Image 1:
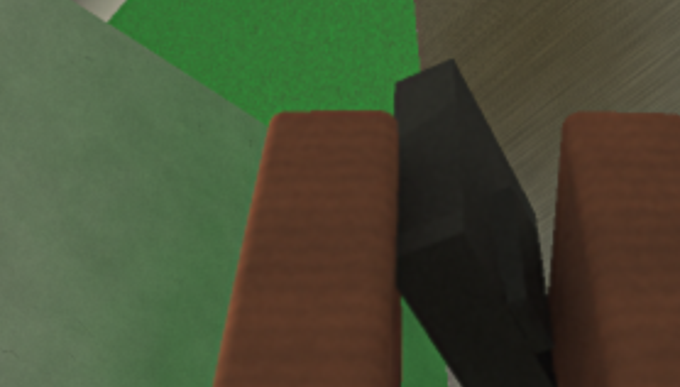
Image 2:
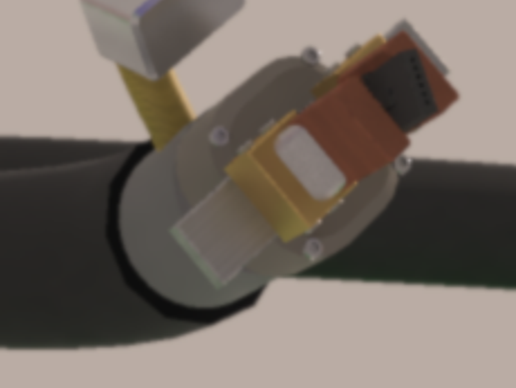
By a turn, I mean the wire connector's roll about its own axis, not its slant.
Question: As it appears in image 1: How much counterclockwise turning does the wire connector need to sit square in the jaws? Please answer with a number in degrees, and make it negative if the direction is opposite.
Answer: -26
